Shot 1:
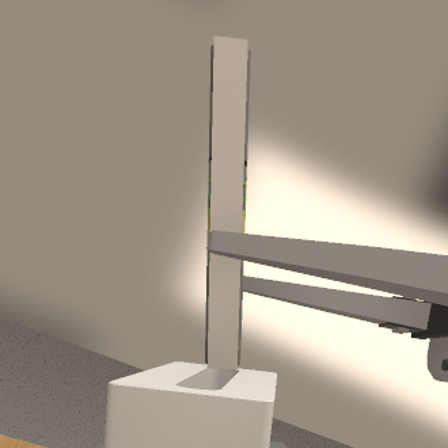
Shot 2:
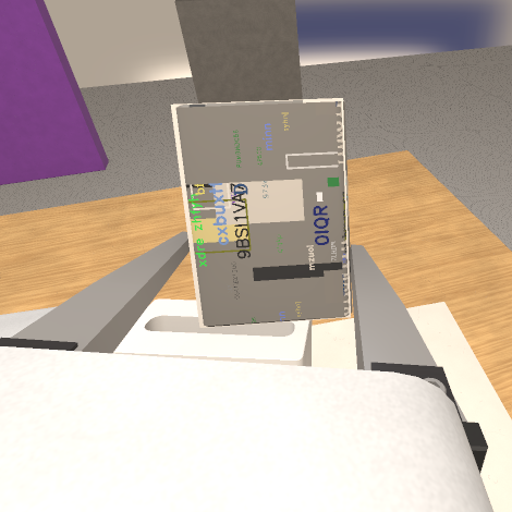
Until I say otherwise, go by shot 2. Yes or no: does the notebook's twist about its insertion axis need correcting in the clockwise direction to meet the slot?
Yes
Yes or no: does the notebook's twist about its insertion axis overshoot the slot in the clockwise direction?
No
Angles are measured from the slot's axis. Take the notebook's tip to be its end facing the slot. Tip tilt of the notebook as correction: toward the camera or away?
As correction, the tip should be tilted 4° away from the camera.
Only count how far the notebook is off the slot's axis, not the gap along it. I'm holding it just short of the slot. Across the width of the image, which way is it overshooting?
To the right.
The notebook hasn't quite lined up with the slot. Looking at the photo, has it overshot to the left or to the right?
It has overshot to the right.
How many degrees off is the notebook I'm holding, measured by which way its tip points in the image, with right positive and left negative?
3°
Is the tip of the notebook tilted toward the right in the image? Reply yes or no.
yes
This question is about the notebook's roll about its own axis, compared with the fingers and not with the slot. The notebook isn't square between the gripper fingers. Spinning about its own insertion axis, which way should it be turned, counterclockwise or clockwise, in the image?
clockwise
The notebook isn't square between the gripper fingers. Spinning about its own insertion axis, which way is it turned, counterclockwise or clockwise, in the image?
counterclockwise
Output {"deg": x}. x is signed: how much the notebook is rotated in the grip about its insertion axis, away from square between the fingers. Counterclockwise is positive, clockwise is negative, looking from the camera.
{"deg": 3}
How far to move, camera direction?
6.7 mm away from the camera.
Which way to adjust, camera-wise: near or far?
Far.
